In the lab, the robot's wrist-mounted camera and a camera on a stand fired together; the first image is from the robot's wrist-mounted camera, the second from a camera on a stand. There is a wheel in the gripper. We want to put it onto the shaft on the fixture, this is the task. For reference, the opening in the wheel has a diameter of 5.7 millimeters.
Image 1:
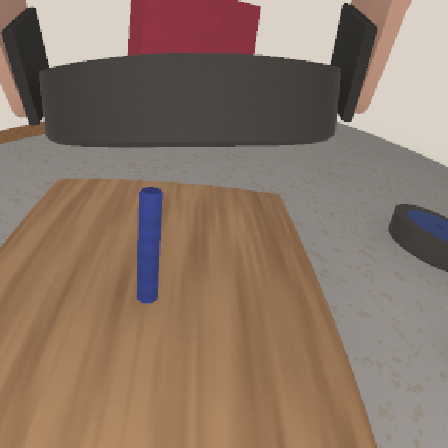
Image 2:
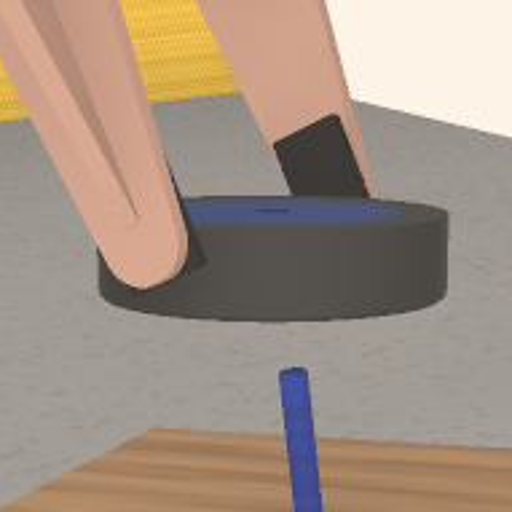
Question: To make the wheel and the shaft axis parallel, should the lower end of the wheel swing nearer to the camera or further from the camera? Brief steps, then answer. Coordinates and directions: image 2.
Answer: If it were straight, the wheel would be seen about 79° from end-on
It's seen about 82° from end-on
Its tail end leans 82 - 79 = 3° further from the camera, so its lower end points nearer to the camera
Answer: further
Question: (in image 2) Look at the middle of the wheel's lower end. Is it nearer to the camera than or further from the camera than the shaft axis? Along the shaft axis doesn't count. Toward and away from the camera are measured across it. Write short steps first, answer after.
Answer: Image 2: lower end at x=273, y=294, shaft at x=292, y=370
Image 1: lower end at x=190, y=123, shaft at x=151, y=190
Let g be the gap along the axis, d the offset away from image 2's camera, and s the offset to the right in image 2
s ≈ -1.6 mm
In image 2 it looks 11.4 mm out along the axis: 0.97 g + 0.24 d = 11.4
In image 1 it looks 6.5 mm across the axis (right is positive): -0.9 d - 0.44 s = 6.5
Solving: g = 13.3 mm, d = -6.4 mm
Answer: nearer
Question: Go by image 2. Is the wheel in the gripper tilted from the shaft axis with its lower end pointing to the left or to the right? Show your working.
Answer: Lower end at x=273, y=294
10 mm back along its center line: x=273, y=226
If it were straight, that would be at x=266, y=227
The difference has a component of 7.2 px to the right
At about 6.81 px/mm, that's 7.2 / 6.81 = 1.1 mm
Its tail end leans asin(1.1 / 10) = 6° that way, so its lower end points to the left
Answer: left
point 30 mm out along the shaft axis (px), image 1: x=160, y=34
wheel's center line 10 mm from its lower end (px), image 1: x=190, y=71
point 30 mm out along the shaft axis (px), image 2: x=271, y=175
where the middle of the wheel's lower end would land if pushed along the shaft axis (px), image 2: x=283, y=382
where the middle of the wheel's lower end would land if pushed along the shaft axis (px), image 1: x=184, y=189
